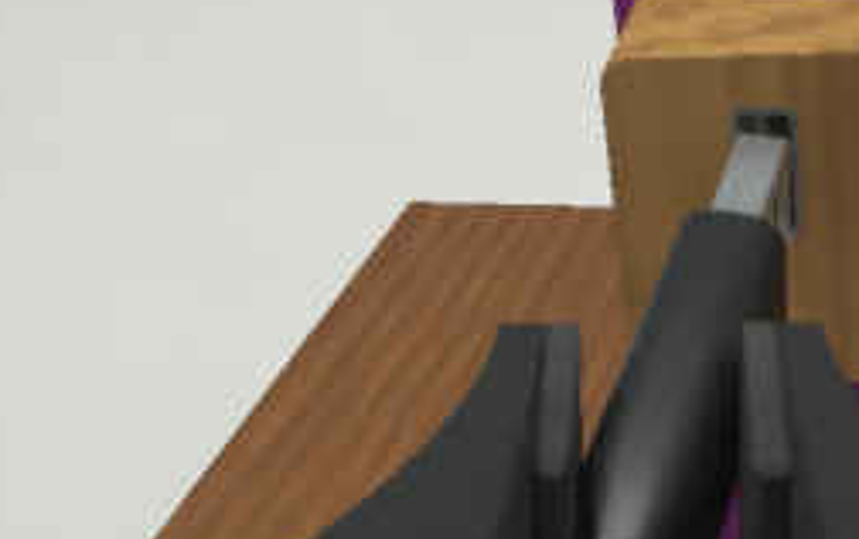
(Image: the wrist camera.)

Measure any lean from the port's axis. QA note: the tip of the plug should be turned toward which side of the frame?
Left

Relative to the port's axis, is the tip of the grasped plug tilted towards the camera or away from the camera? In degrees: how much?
10.9 degrees towards

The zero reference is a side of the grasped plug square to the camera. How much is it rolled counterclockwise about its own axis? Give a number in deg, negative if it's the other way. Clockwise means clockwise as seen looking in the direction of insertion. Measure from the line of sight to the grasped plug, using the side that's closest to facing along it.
15.8

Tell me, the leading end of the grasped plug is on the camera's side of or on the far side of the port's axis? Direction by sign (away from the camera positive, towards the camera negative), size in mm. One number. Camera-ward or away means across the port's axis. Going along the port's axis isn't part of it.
0

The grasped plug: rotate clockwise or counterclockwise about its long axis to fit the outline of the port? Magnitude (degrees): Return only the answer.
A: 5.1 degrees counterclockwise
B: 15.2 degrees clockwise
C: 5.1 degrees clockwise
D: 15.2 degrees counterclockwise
A

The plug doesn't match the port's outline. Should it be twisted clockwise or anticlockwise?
anticlockwise

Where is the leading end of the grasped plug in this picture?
(764, 189)

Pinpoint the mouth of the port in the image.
(767, 175)

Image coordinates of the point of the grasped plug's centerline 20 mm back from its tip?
(711, 336)

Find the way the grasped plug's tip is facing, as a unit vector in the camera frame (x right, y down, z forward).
[0.26, -0.54, 0.80]

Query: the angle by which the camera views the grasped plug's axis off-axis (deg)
38.6

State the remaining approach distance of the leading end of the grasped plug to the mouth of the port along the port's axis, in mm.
3 mm

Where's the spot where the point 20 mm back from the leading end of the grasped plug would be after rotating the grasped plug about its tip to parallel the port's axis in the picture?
(739, 304)

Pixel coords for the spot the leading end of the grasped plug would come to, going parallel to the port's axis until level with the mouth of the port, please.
(767, 176)

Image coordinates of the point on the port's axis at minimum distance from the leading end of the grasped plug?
(764, 188)
